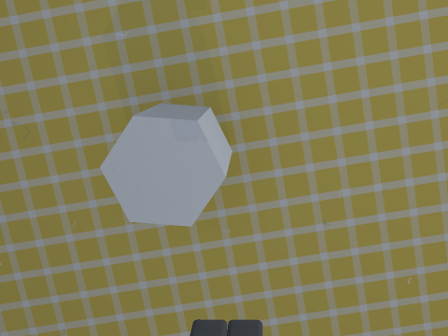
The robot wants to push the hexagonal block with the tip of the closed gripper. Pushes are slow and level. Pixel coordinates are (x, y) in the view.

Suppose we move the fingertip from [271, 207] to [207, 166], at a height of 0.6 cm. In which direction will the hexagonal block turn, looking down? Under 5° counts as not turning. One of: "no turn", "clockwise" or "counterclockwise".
no turn

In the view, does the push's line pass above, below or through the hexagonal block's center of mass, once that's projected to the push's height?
Through it

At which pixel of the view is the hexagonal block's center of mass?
[174, 158]

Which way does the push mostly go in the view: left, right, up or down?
left
